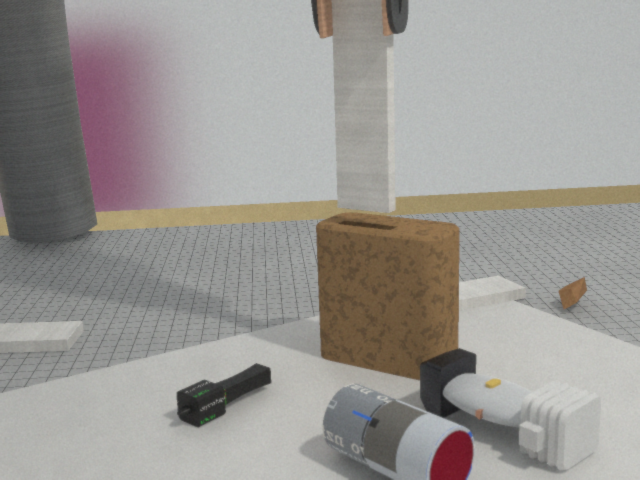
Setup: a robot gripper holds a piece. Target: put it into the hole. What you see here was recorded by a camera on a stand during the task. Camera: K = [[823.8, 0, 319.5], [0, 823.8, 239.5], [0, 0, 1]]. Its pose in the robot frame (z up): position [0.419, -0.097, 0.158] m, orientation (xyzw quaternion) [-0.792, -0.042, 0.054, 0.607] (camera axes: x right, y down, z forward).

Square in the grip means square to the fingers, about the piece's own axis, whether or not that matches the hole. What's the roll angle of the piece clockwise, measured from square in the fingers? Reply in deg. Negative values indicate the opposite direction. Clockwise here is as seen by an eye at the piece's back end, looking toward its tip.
8
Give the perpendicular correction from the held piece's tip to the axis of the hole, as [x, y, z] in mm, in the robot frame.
[0.2, -0.1, 0.0]
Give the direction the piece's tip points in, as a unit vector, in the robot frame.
[0.00, 0.00, -1.00]
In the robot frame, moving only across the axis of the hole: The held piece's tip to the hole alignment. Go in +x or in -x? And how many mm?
+x, 0.2 mm
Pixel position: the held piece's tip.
[366, 209]
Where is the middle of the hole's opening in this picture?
[366, 225]
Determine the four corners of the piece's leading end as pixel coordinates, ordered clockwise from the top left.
[337, 207], [344, 205], [395, 210], [388, 213]
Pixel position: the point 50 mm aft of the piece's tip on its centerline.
[363, 98]
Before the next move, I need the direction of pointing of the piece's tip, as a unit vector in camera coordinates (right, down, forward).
[0.03, 0.97, 0.26]
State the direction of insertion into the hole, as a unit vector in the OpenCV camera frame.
[0.04, 0.97, 0.26]
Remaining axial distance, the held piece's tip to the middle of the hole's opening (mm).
7.5 mm
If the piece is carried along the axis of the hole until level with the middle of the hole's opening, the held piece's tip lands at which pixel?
[366, 225]
